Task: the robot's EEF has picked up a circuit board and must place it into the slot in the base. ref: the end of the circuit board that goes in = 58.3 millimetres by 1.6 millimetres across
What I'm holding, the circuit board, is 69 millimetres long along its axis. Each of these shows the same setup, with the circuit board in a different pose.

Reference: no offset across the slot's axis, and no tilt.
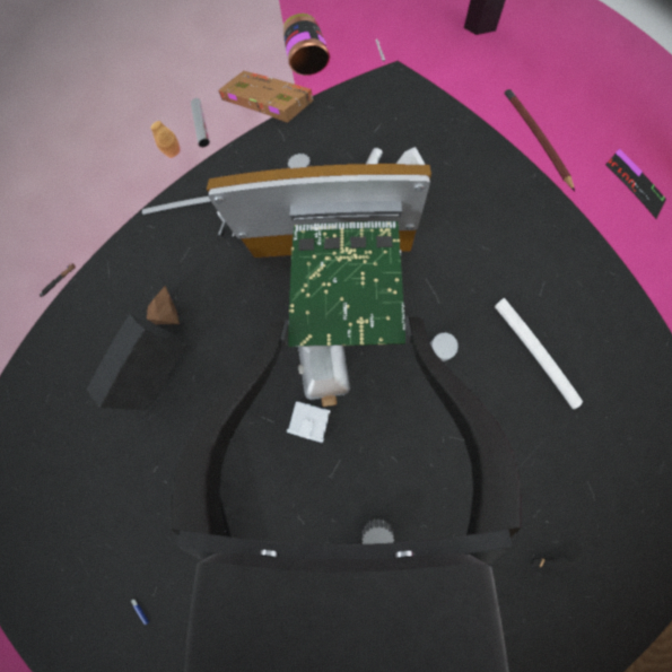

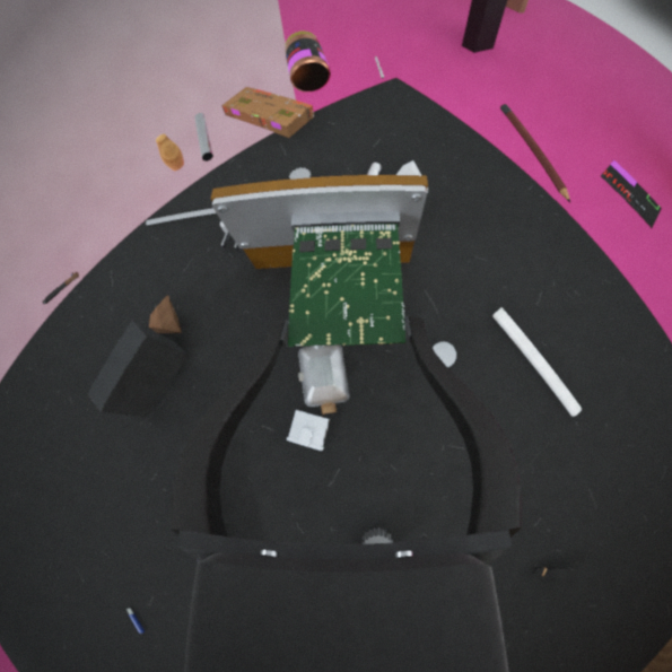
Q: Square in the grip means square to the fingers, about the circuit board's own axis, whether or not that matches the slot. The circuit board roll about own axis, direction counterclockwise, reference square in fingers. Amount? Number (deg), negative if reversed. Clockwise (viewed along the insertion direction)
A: 0.0
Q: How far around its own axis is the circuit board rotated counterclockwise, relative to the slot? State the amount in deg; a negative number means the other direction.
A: 0.0
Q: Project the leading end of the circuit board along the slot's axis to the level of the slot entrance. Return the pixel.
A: (345, 221)

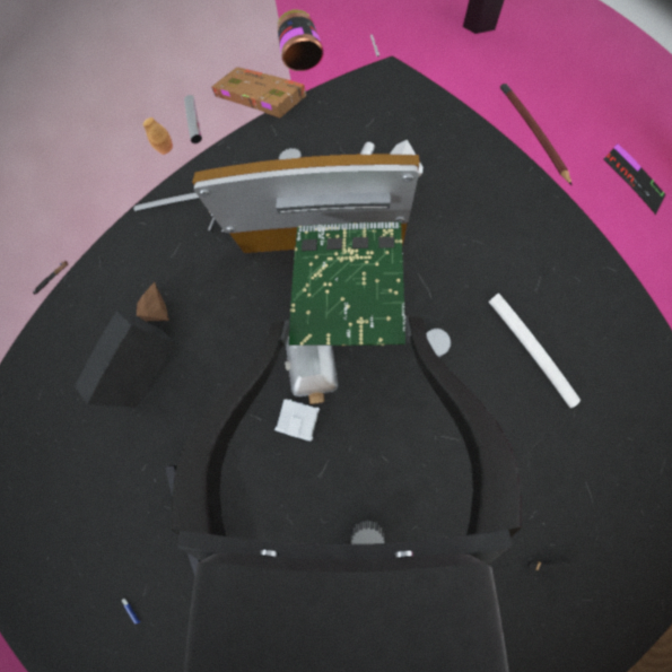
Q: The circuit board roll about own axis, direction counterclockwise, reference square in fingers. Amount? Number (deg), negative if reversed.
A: 3.1
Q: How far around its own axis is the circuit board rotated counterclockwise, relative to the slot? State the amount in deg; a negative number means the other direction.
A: 3.2
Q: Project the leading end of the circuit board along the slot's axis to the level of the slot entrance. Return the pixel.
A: (348, 213)

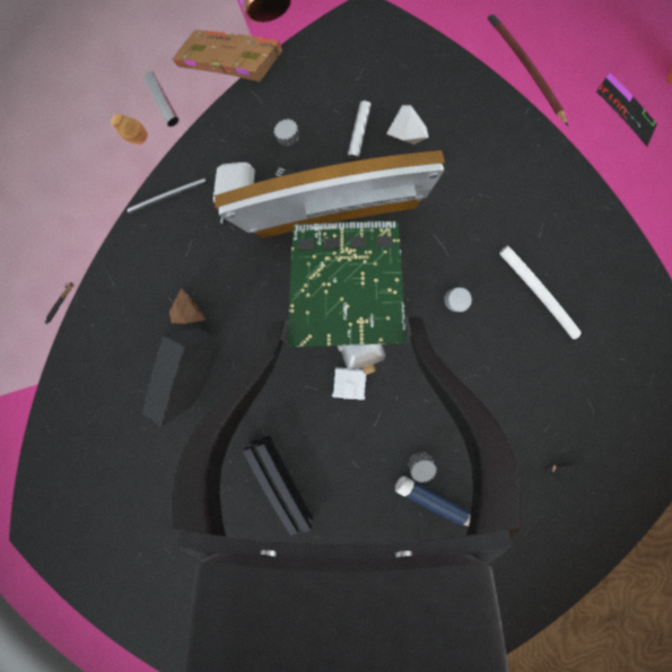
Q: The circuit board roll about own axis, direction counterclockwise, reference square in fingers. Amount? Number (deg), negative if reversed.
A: 0.0
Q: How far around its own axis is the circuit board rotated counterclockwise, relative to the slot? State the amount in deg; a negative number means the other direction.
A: -0.5
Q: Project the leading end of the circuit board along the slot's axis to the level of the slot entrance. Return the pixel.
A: (342, 207)

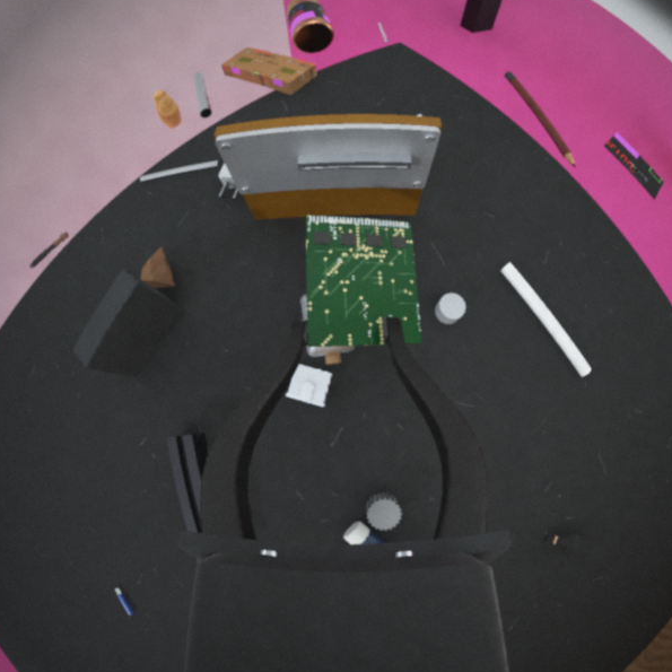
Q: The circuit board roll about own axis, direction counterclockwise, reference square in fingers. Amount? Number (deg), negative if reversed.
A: -15.3
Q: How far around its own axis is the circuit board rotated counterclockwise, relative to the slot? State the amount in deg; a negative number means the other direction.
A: -13.6
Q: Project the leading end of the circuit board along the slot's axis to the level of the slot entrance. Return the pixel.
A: (359, 176)

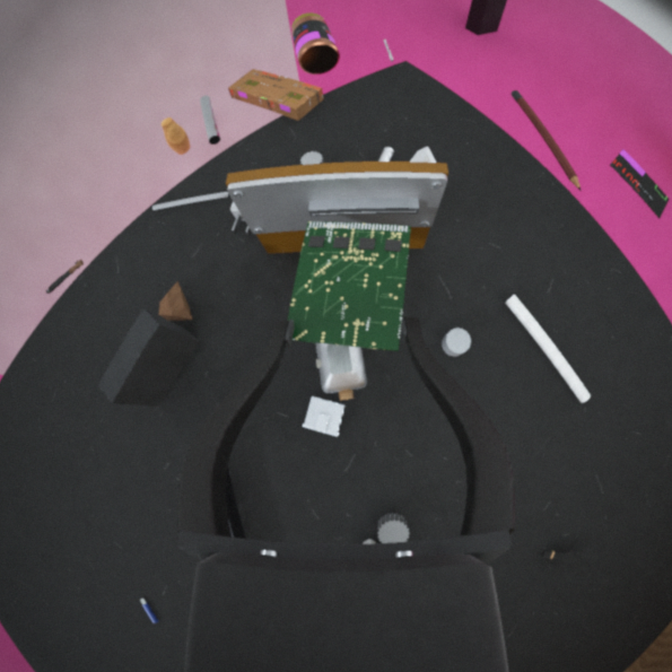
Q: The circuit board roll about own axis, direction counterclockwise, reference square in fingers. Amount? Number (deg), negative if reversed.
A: 6.6
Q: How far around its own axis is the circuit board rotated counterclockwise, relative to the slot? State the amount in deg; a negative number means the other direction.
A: 6.6
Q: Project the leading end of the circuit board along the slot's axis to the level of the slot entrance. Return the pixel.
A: (357, 209)

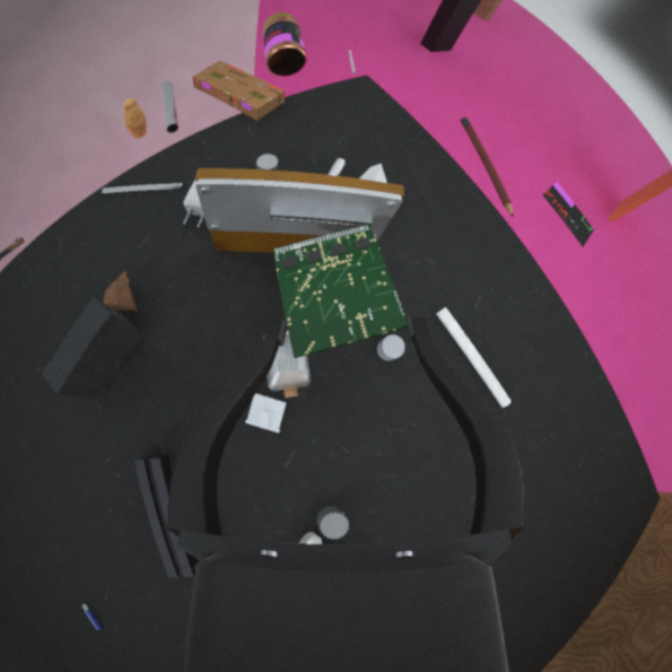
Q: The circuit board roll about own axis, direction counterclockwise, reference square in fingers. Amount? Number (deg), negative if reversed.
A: 1.4
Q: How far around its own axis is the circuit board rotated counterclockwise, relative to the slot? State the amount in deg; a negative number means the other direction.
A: 15.1
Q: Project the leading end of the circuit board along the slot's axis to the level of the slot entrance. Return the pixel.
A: (322, 217)
